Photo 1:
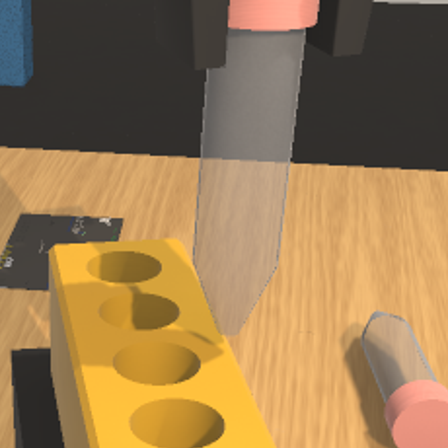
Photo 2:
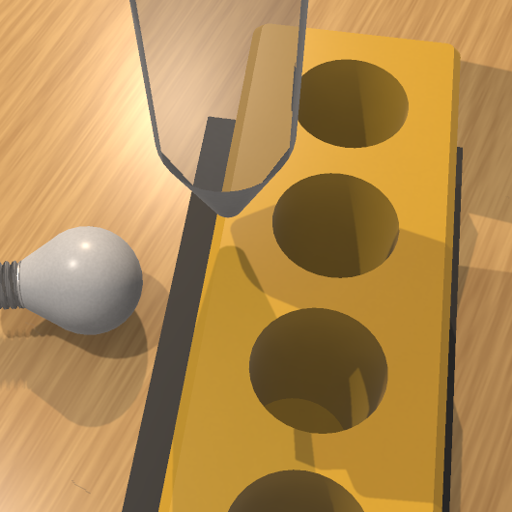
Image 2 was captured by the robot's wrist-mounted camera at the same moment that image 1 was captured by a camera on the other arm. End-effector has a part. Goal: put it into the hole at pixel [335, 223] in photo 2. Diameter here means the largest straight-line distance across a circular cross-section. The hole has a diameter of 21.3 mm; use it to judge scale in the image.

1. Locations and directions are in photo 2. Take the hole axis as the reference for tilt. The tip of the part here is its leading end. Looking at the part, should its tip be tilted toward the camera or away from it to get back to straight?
toward
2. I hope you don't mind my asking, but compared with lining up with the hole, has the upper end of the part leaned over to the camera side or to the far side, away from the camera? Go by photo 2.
Camera side
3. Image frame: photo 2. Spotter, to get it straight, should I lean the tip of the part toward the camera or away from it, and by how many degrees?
Toward the camera, 4°
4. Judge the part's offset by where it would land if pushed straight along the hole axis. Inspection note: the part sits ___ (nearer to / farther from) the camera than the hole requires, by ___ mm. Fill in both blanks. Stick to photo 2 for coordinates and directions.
Nearer to, 2.8 mm
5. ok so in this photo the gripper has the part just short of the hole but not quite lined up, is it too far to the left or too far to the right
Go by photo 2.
too far to the left
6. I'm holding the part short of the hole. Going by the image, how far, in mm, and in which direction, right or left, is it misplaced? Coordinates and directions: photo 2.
17.9 mm, left
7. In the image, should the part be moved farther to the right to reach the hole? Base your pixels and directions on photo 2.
Yes
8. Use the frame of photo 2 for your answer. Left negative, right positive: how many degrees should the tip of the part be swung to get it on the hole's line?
-2°
